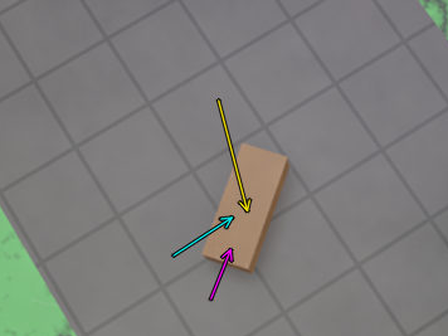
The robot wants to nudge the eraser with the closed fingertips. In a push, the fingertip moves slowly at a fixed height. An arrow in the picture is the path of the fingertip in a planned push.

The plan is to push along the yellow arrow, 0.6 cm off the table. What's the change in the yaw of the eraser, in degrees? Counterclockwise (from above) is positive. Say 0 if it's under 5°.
-31
